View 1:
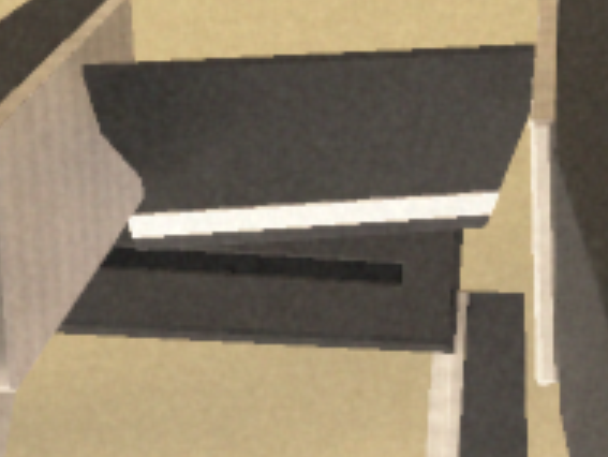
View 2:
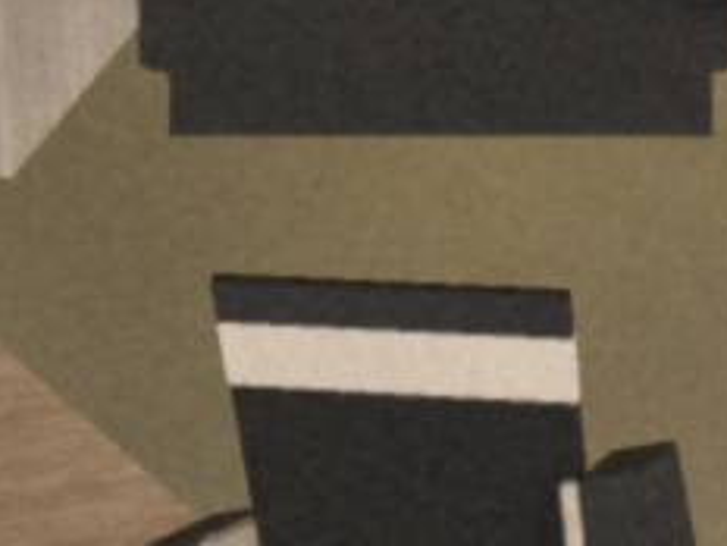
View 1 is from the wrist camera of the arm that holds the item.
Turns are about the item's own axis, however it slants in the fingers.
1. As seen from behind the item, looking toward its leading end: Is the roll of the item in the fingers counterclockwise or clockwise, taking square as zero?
Counterclockwise
